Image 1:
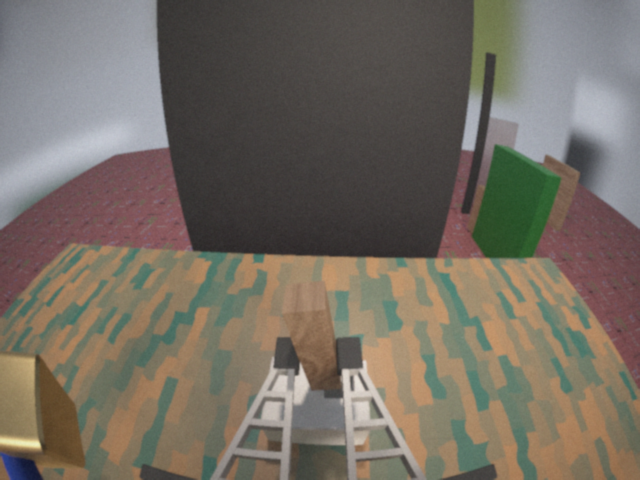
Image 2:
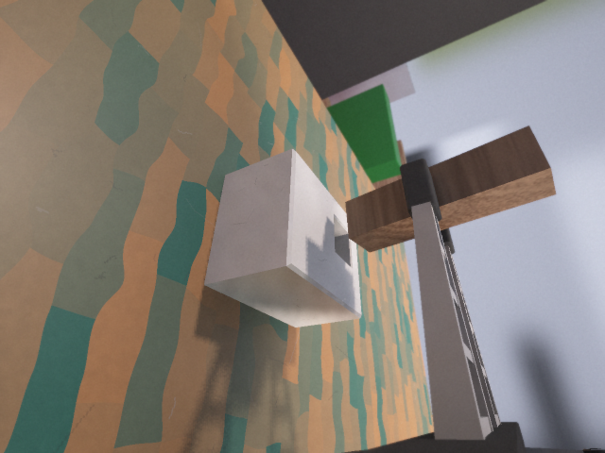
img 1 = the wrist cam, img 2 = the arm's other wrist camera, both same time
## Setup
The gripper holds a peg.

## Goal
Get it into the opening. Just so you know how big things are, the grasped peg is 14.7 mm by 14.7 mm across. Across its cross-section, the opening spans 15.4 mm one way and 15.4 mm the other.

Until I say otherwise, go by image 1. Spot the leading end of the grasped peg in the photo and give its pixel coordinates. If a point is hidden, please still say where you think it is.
[326, 377]
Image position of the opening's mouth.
[339, 385]
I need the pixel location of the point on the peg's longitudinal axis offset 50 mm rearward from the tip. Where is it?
[308, 312]
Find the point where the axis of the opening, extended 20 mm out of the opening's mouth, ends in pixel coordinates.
[341, 366]
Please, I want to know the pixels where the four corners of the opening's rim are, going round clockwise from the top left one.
[324, 372], [353, 373], [354, 398], [323, 397]
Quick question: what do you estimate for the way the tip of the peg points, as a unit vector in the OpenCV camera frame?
[0.15, 0.84, 0.51]
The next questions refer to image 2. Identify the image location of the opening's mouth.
[343, 241]
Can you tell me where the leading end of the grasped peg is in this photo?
[357, 227]
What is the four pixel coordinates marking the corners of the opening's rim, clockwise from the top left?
[334, 215], [349, 233], [352, 267], [335, 251]
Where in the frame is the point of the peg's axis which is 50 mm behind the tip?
[509, 172]
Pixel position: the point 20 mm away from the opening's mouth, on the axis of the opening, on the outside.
[393, 229]
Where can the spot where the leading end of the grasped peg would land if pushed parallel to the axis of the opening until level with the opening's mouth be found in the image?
[335, 233]
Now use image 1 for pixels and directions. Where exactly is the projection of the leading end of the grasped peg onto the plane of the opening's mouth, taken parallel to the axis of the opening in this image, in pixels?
[325, 384]
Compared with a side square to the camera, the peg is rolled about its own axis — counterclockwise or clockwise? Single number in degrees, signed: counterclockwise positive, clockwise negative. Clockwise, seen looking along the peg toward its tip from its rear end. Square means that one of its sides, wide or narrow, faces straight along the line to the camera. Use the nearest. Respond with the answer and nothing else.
-12
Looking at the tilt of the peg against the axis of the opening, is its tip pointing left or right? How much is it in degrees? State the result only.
right, 9°
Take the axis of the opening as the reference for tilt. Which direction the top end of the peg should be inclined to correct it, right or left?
It should be inclined to the right.
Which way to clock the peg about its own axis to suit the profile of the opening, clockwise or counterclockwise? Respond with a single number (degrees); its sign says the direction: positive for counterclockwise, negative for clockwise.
-3
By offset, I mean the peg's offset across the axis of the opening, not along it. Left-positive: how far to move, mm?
-6.9 mm
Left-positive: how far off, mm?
6.9 mm
